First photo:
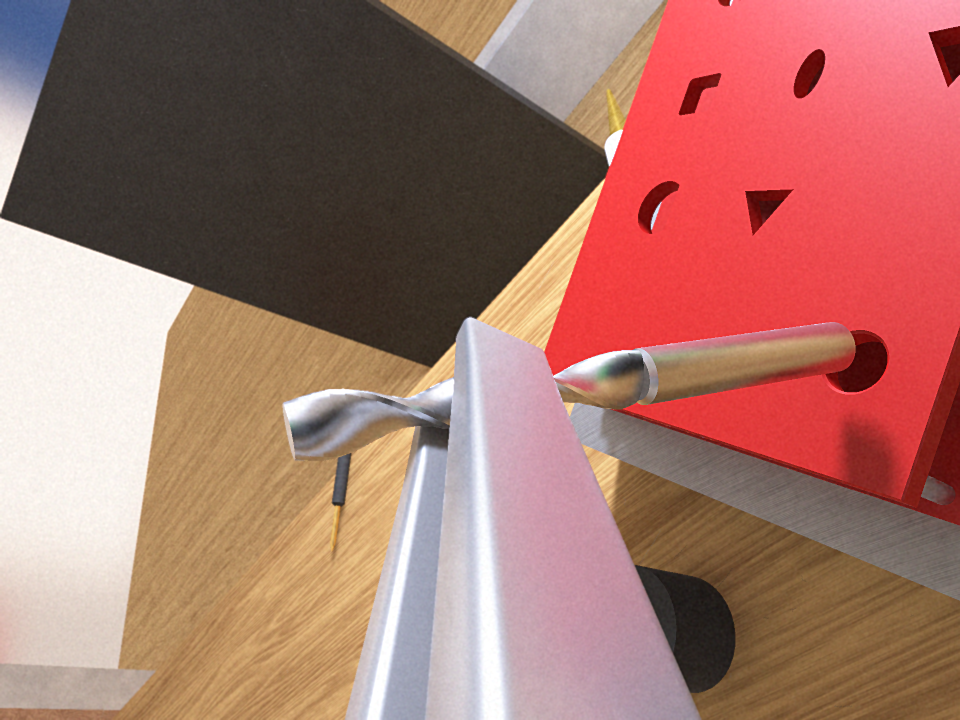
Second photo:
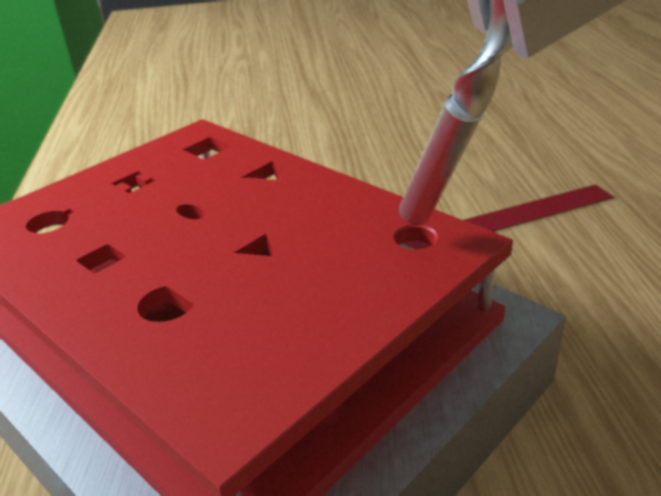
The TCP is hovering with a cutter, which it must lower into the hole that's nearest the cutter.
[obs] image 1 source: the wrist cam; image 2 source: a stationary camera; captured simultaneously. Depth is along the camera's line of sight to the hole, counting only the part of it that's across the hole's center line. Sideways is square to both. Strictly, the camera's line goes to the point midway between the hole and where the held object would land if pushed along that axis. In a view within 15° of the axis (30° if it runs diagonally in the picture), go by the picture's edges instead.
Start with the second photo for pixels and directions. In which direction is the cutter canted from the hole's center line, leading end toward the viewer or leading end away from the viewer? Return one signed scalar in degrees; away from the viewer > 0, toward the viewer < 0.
22.4
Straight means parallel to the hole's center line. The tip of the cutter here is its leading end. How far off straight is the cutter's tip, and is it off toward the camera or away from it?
22.4°, away from the camera
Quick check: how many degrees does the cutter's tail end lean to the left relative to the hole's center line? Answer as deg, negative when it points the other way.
-15.0
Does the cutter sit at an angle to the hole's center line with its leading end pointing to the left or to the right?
Left
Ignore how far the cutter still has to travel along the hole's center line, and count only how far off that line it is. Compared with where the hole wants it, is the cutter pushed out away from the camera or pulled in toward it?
Pushed out
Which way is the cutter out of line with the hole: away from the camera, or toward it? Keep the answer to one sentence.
It is out of line away from the camera.
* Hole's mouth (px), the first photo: [853, 362]
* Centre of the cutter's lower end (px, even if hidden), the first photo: [837, 346]
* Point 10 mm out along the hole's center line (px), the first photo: [830, 348]
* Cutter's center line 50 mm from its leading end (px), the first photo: [647, 375]
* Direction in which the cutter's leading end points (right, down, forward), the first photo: [0.92, -0.12, 0.38]
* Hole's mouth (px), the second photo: [415, 236]
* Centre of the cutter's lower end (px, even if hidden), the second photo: [413, 213]
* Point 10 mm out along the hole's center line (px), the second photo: [415, 211]
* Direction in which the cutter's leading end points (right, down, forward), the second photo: [-0.16, 0.52, 0.84]
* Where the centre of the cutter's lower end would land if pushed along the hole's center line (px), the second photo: [413, 235]
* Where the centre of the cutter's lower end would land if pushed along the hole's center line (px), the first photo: [856, 358]
